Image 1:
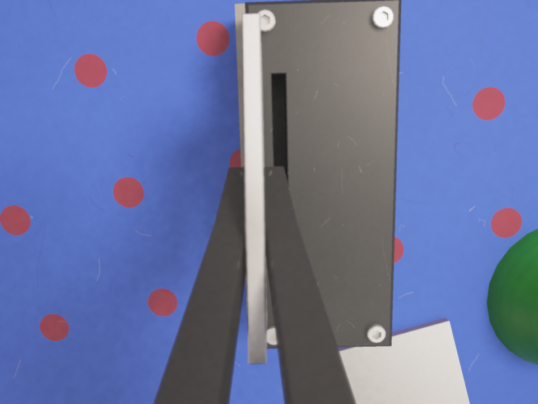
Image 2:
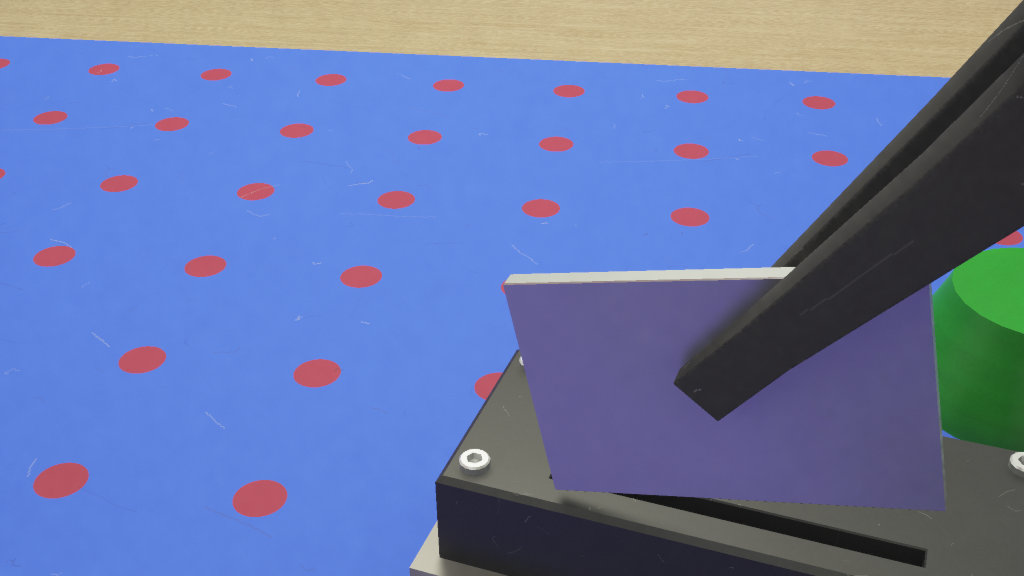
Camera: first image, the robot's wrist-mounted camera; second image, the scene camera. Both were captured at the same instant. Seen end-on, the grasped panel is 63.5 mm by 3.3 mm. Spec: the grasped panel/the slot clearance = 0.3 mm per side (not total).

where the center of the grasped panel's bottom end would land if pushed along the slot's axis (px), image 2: (733, 539)
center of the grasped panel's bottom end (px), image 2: (739, 494)
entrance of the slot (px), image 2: (730, 512)
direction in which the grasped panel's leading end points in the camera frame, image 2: [0.22, 0.87, 0.44]
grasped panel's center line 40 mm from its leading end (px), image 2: (702, 279)
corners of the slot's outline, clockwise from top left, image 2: (557, 463), (925, 549), (924, 566), (550, 477)
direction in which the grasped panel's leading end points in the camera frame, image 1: [-0.01, 0.04, 1.00]
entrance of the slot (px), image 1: (281, 186)
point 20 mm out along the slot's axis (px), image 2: (742, 421)
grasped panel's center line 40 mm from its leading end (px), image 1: (254, 186)
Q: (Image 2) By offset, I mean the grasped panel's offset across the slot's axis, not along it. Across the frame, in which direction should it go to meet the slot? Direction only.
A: left
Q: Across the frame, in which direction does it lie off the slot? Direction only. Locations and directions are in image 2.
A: right
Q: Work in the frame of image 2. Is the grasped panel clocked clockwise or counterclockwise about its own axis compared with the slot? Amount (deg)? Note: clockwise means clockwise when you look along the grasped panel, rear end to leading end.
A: 0°
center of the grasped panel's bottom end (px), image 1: (258, 198)
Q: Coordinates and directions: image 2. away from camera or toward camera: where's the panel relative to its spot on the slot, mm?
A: toward camera, 6.4 mm
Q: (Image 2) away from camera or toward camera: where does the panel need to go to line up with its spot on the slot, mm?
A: away from camera, 6.4 mm
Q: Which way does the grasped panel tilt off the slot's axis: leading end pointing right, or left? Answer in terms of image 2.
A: right
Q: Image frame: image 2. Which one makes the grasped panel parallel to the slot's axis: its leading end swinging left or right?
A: left
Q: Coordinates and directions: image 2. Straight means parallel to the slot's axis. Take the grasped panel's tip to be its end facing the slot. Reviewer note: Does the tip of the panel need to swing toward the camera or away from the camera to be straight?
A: The tip needs to swing 3° away from the camera.
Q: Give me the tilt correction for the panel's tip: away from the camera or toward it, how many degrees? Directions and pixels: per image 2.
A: Away from the camera, 3°
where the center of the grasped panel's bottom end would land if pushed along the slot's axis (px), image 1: (260, 192)
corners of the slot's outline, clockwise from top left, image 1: (271, 73), (285, 73), (289, 288), (276, 288)
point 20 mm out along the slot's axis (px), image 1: (282, 198)
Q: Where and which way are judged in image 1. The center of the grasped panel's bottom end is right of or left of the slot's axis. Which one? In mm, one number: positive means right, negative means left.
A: -6.2
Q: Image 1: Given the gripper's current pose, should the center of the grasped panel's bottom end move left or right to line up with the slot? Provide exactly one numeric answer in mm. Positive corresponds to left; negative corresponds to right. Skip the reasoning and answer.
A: -6.2
